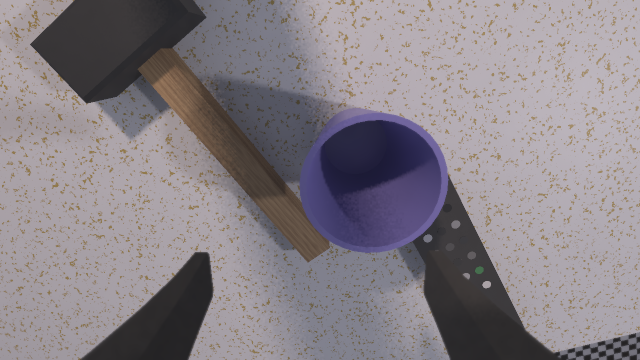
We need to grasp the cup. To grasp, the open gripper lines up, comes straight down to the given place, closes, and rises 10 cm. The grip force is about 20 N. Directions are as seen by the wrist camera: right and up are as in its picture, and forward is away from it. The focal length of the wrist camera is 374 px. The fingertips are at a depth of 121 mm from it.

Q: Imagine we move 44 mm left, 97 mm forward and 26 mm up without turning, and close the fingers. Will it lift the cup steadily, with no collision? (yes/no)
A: no

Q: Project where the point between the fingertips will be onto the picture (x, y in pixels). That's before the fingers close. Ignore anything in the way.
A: [243, 186]

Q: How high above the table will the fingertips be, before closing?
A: 79 mm

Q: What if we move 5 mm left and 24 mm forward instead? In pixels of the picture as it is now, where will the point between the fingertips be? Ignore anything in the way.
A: [305, 256]

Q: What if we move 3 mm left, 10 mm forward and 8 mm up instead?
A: [308, 241]
